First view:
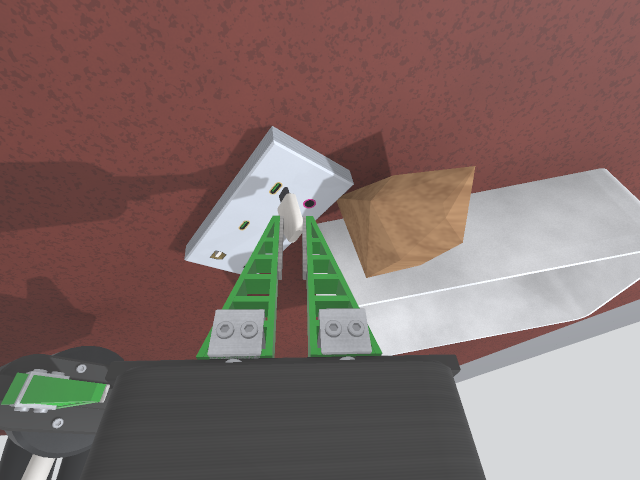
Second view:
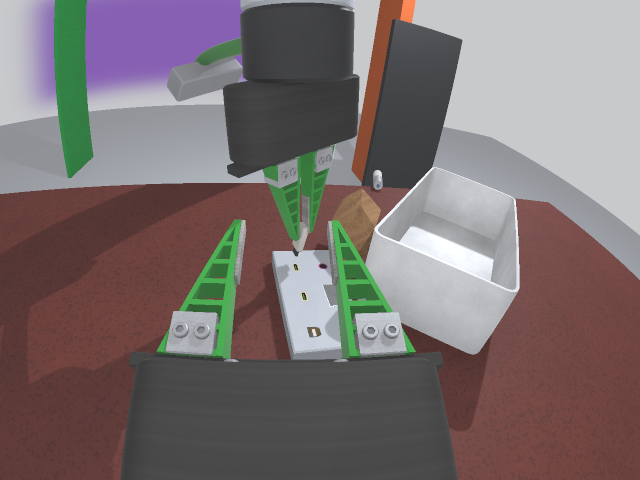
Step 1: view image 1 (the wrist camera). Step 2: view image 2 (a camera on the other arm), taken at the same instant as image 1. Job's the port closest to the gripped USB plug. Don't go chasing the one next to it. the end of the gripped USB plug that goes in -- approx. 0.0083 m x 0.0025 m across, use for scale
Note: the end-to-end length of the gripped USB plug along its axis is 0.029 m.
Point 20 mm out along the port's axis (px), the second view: (298, 247)
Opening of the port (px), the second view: (295, 267)

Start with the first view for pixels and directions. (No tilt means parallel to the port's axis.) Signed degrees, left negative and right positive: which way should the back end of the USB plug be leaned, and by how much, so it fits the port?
-7°

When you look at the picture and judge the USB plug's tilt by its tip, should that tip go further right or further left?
The tip should go further right.
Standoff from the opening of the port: 9.0 mm
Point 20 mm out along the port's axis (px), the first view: (278, 215)
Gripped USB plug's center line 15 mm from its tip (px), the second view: (299, 239)
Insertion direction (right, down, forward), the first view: [-0.15, -0.79, 0.60]
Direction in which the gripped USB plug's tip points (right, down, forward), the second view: [-0.27, 0.82, 0.51]

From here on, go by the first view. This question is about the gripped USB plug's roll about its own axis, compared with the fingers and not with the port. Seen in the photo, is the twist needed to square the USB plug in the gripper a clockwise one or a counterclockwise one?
It's a counterclockwise twist.

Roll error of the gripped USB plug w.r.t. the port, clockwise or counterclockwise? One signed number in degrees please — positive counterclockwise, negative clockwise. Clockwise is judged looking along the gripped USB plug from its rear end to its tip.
10
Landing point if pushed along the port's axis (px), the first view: (281, 180)

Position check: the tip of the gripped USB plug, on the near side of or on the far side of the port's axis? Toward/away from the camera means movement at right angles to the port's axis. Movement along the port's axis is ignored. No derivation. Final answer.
Near side

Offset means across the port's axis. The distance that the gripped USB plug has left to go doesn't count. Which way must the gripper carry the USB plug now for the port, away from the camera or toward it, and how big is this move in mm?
Away from the camera, 5.6 mm.
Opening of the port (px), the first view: (275, 188)
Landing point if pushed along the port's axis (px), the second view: (294, 262)

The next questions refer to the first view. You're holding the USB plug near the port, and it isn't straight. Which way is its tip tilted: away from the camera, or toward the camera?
toward
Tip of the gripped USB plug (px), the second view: (295, 253)
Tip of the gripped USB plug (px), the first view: (283, 191)
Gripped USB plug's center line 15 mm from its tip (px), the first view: (289, 214)

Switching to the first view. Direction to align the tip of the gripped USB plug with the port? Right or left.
Left

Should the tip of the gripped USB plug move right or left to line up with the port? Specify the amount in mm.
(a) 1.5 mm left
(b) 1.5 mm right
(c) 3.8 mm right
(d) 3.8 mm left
d
